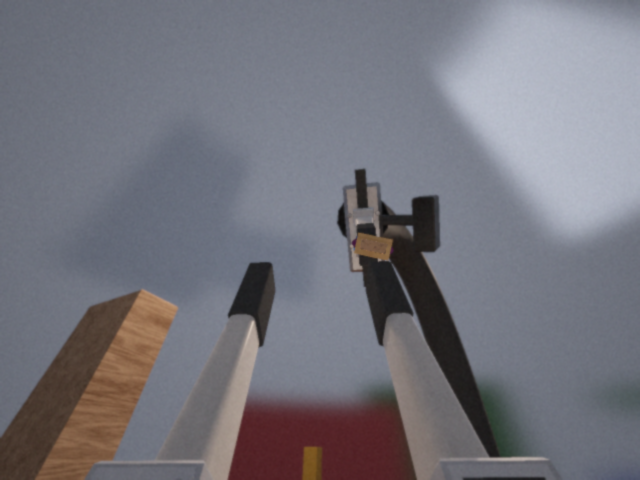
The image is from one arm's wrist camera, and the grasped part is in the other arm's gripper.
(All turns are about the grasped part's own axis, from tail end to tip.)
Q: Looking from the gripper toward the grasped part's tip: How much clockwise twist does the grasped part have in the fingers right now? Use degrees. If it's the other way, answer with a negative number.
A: -16.1
